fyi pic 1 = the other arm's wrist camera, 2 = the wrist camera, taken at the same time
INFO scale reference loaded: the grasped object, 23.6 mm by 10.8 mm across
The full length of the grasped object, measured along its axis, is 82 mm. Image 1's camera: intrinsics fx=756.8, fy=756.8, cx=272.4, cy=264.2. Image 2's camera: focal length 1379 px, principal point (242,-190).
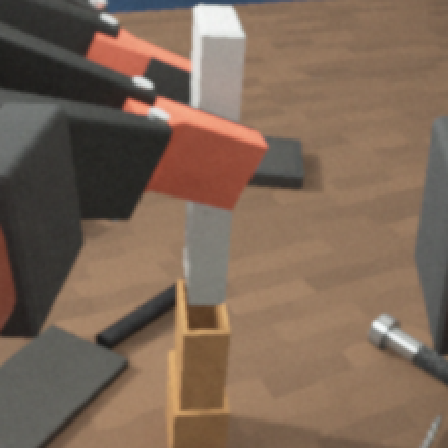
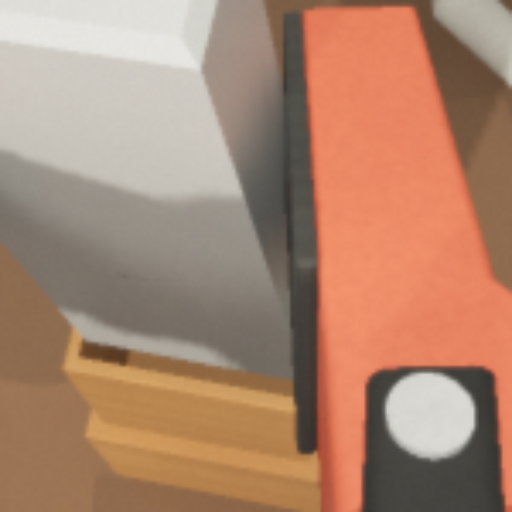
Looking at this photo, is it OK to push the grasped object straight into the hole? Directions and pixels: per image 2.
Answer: Not yet. Swing the grasped object's top 3° right, pivoting on its tip. Shift the grasped object 2 mm left and 1 mm up in the image. Then slide it straight in.
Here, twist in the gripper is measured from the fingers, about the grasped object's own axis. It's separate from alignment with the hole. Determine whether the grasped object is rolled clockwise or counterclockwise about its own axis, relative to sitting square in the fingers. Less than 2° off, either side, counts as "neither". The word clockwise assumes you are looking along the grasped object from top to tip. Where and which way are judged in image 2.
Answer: clockwise
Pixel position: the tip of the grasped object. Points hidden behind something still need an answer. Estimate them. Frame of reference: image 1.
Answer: (203,285)
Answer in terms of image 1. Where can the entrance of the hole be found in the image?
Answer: (203,304)
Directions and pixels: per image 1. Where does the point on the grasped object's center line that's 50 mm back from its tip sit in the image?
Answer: (212,134)
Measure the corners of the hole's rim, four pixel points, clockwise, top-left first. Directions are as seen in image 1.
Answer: (182,281), (217,281), (225,329), (188,330)
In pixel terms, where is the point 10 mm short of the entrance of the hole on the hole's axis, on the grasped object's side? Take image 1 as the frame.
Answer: (205,280)
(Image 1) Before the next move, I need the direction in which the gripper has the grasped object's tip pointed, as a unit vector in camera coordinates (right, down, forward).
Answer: [-0.10, 0.84, 0.53]
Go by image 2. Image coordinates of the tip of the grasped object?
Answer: (207,311)
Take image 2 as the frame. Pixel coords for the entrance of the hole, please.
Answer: (195,323)
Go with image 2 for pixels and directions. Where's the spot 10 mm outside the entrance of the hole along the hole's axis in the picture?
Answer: (187,301)
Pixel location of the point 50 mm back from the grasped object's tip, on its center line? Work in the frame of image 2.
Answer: (120,142)
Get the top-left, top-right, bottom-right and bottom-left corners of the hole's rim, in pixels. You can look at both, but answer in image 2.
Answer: (102,254), (310,290), (294,397), (77,357)
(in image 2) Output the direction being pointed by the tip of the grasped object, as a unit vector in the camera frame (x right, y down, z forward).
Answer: [0.11, 0.56, 0.82]
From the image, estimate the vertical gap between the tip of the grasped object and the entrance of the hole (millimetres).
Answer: 10 mm
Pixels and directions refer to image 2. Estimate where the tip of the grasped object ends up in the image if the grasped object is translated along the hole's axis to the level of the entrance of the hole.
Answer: (213,333)
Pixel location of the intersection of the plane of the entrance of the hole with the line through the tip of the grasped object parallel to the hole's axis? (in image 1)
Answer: (202,309)
